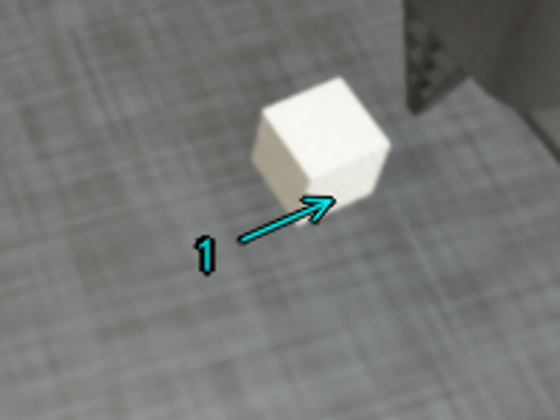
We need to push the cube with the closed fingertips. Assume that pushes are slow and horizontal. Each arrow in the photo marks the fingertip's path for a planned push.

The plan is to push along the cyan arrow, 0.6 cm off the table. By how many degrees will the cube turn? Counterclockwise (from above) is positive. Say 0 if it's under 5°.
23
